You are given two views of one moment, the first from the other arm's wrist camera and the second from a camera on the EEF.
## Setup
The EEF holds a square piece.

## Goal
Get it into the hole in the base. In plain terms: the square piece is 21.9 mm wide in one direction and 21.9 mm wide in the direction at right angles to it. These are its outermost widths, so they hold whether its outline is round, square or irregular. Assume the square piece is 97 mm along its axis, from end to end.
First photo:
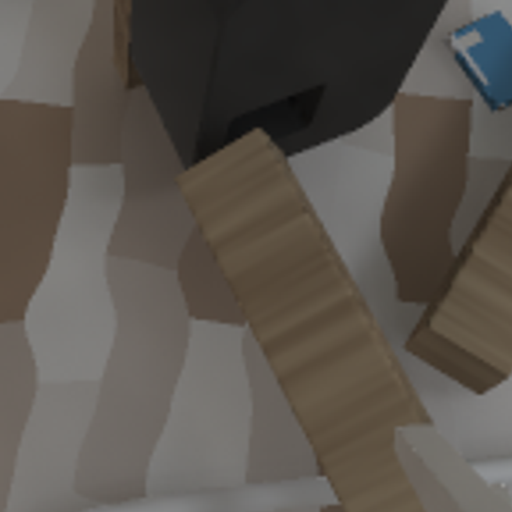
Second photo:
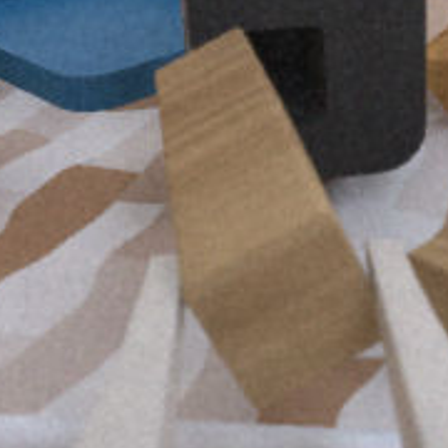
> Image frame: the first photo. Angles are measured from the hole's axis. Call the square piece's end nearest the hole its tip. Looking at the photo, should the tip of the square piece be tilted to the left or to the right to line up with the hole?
To the right.
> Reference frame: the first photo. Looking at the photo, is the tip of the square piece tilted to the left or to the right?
To the left.
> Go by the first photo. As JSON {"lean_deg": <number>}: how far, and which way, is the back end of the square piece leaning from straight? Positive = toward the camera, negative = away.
{"lean_deg": 3}
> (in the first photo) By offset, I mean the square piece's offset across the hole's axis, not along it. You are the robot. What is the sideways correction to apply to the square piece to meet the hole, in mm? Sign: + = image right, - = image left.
+12.7 mm
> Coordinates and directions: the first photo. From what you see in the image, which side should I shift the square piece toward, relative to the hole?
The right
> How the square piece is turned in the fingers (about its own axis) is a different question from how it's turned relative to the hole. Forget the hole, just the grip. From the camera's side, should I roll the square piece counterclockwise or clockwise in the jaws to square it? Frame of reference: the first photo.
clockwise
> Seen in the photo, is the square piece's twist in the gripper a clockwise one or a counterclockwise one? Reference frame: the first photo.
It's a counterclockwise twist.
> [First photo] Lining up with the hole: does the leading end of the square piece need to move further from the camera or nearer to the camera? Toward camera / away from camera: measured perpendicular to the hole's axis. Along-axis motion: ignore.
further
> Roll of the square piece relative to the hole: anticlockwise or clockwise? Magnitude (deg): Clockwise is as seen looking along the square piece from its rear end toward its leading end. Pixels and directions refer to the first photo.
anticlockwise, 23 deg
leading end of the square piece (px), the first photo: [230, 165]
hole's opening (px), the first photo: [271, 123]
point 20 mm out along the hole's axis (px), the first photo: [310, 198]
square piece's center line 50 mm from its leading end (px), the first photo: [335, 362]
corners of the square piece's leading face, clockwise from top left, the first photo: [172, 178], [259, 126], [283, 153], [203, 201]
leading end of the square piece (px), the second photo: [219, 90]
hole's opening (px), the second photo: [275, 78]
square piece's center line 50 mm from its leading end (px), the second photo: [246, 176]
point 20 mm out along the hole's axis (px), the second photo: [288, 110]
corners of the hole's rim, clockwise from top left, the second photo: [220, 34], [323, 24], [327, 119], [228, 130]
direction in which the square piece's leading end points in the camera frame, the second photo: [-0.20, -0.27, 0.94]
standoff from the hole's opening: 6.3 mm
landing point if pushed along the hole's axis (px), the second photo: [217, 80]
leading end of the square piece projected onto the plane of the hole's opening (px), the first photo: [218, 142]
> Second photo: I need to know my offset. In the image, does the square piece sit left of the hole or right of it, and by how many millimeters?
Left of it, 13.0 mm
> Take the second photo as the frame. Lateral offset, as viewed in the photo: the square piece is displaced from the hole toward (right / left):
Left
